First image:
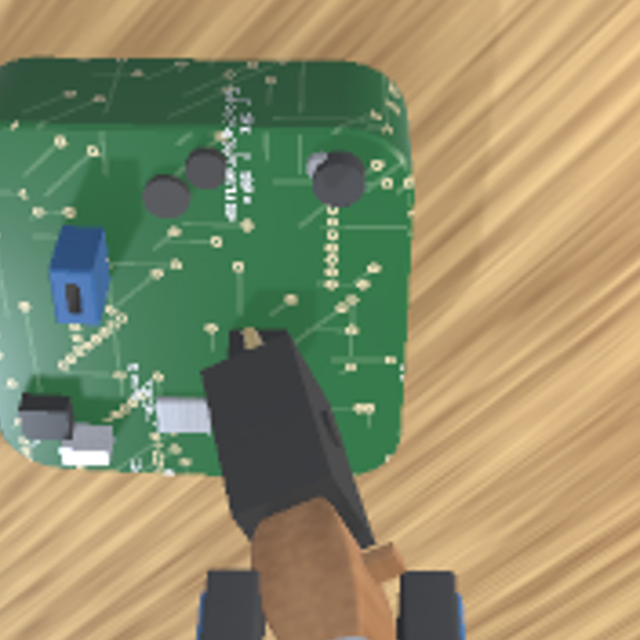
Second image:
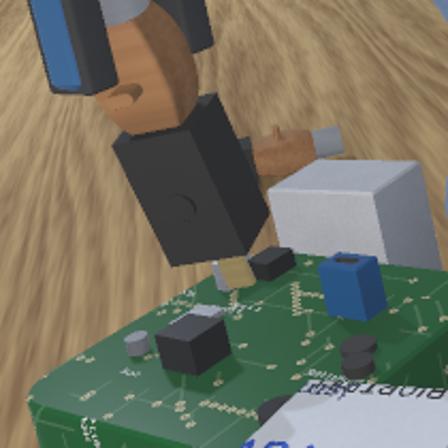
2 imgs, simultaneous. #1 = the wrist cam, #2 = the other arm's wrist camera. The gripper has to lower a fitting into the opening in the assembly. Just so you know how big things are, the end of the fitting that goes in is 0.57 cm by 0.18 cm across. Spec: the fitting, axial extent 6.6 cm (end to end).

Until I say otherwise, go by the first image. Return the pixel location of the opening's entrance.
(73, 299)

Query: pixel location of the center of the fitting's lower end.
(253, 339)

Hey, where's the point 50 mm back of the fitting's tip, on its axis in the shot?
(330, 621)

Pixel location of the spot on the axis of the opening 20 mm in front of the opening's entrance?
(48, 391)

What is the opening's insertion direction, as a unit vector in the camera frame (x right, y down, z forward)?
[0.01, -0.44, 0.90]

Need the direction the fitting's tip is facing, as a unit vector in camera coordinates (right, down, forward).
[-0.22, -0.43, 0.88]

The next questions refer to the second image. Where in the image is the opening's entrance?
(346, 260)

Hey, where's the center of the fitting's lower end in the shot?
(242, 284)

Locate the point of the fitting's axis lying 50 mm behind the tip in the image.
(132, 49)

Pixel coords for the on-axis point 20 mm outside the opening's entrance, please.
(325, 167)

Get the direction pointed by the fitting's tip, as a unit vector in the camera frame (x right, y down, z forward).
[0.31, 0.87, 0.37]

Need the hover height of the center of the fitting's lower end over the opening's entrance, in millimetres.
8 mm

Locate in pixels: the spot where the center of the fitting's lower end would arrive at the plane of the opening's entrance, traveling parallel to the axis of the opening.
(251, 322)

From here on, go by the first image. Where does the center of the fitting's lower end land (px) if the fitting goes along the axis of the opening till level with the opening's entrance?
(257, 304)

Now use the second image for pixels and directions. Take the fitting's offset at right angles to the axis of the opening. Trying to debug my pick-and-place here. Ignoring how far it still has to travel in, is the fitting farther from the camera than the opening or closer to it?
Closer

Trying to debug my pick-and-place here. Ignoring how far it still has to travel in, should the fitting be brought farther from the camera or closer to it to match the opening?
Farther

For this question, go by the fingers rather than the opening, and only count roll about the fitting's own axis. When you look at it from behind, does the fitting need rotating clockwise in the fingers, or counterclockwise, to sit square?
clockwise

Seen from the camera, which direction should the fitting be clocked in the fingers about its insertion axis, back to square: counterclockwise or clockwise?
clockwise

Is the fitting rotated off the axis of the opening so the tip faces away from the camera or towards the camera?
Away

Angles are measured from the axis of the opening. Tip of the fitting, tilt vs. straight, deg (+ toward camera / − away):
-8.9°

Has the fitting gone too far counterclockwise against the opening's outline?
Yes

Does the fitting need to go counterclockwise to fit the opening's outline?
No
